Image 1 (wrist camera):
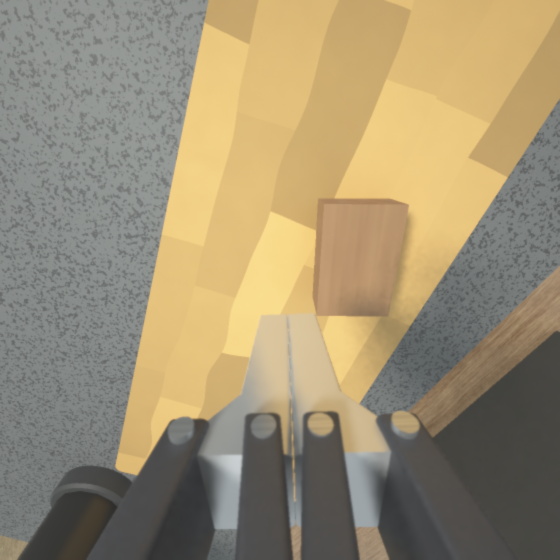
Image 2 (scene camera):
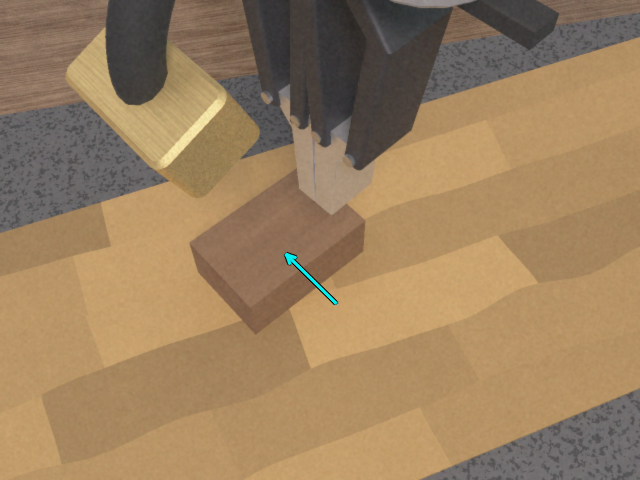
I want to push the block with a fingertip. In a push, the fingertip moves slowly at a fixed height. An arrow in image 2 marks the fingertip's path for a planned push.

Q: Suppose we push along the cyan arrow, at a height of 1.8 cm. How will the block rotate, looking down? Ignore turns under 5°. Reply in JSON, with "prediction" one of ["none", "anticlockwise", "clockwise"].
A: {"prediction": "none"}
